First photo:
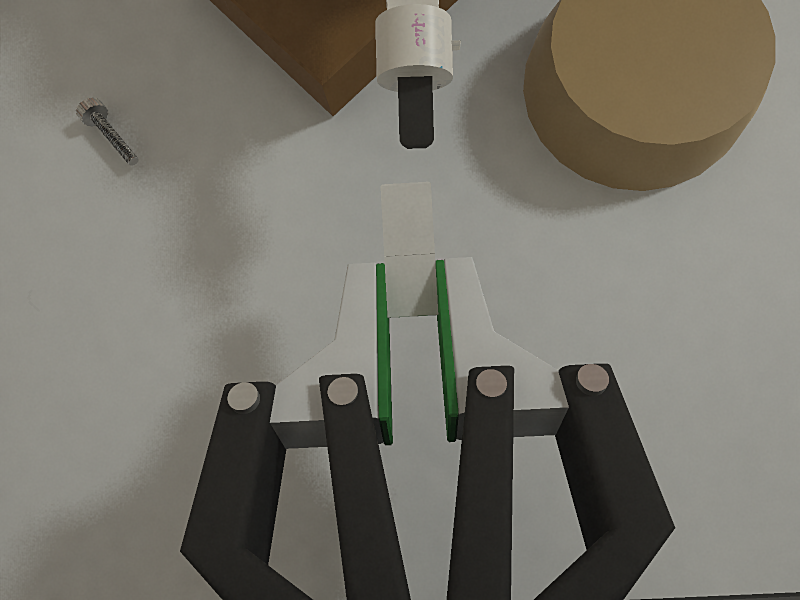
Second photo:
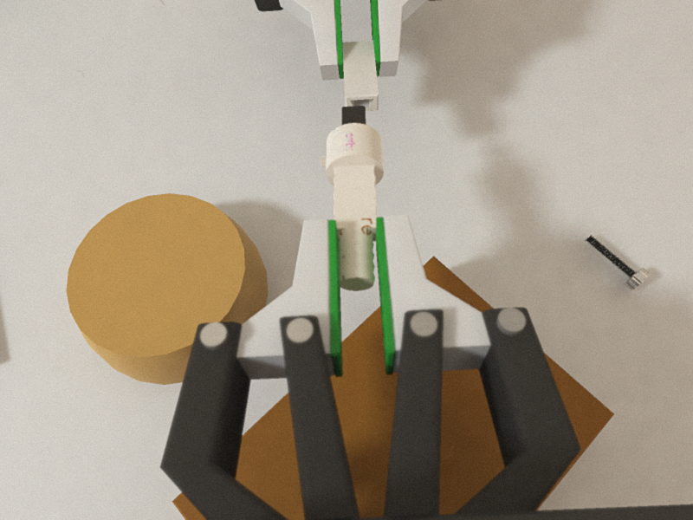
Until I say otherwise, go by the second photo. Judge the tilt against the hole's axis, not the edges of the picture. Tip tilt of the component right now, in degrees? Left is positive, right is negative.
-2°

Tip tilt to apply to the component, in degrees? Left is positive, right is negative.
+2°

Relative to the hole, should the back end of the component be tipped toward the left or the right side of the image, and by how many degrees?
Toward the right side, 2 degrees

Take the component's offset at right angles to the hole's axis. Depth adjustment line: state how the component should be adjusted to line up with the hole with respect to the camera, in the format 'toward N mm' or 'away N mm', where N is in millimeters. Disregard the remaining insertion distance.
away 3.5 mm

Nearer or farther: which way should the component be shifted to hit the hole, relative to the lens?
Farther

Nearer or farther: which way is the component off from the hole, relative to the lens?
Nearer

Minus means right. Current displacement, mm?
2.3 mm

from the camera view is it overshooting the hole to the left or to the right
to the left

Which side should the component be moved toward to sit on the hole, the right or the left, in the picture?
right
